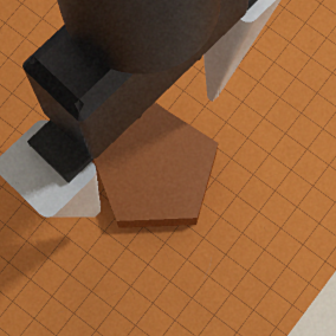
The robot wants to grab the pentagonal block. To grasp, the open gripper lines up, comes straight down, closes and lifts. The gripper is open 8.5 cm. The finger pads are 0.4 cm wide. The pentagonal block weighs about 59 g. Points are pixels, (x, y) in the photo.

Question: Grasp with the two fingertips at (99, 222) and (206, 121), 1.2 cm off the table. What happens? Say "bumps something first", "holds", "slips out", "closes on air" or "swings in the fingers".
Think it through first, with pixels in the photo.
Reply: Way in: clear.
The fingers overlap it by 0.7 cm from their tips.
Width at the pads: 6.6 cm
Once gripped, the pads press on it about 20° from head-on.
Weight: about 59 g
Center of mass: (155, 170), 0.1 cm horizontally from the middle of where it's gripped
The pads can hold that.
Answer: holds
